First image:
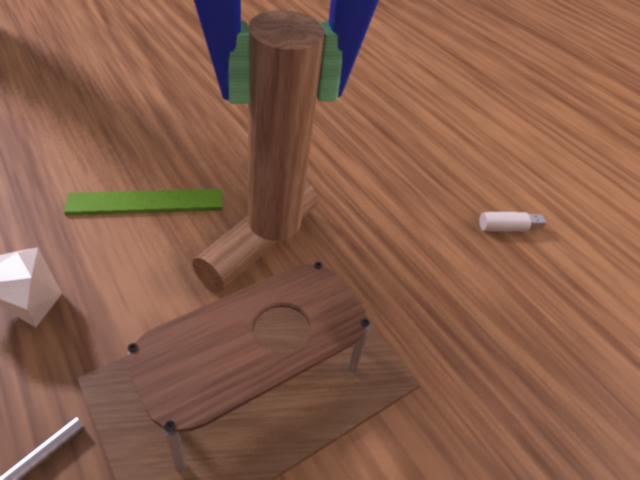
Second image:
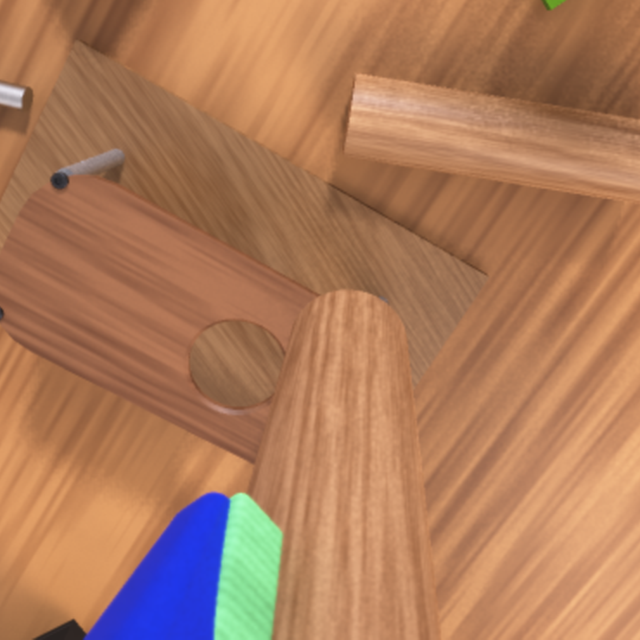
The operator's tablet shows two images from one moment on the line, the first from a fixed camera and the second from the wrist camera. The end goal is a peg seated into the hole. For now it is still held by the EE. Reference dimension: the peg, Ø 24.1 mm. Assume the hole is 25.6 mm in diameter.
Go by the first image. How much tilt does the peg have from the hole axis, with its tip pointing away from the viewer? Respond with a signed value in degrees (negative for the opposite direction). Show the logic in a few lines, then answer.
If it were straight, the peg would be seen about 46° from end-on
It's seen about 41° from end-on
Its rear end leans 46 - 41 = 5° toward the viewer, so its tip points away from the viewer
Answer: 5
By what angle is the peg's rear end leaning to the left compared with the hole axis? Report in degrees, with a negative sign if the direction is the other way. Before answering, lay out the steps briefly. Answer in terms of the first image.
Tip at (274, 220)
50 mm back along its center line: (280, 132)
If it were straight, that would be at (278, 127)
The difference has a component of 1.9 px to the right
At about 2.63 px/mm, that's 1.9 / 2.63 = 0.7 mm
Its rear end leans asin(0.7 / 50) = 1° that way, so its tip points to the left
Answer: -1
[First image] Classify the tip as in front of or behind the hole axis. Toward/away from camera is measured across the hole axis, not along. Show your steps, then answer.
The first image: tip at (274, 220), hole at (282, 326)
The second image: tip at (348, 344), hole at (236, 367)
Let g be the gap along the axis, d the offset away from the first image's camera, and s the offset to the right in the first image
s ≈ -6.3 mm
In the first image it looks 47.3 mm out along the axis: 0.56 g + 0.83 d + 0.02 s = 47.3
In the second image it looks -11.0 mm out along the axis: 0.46 g - 0.63 d + 0.62 s = -11.0
Solving: g = 32.7 mm, d = 35.1 mm
Answer: Behind
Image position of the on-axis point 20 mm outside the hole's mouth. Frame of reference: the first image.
(284, 300)
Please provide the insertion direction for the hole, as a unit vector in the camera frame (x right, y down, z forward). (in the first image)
[-0.09, 0.69, 0.72]
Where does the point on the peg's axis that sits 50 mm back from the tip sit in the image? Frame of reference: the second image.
(334, 519)
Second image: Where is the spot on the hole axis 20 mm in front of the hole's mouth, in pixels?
(223, 406)
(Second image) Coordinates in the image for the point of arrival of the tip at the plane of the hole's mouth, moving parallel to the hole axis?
(345, 290)
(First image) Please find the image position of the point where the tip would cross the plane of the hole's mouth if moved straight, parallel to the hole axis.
(272, 266)
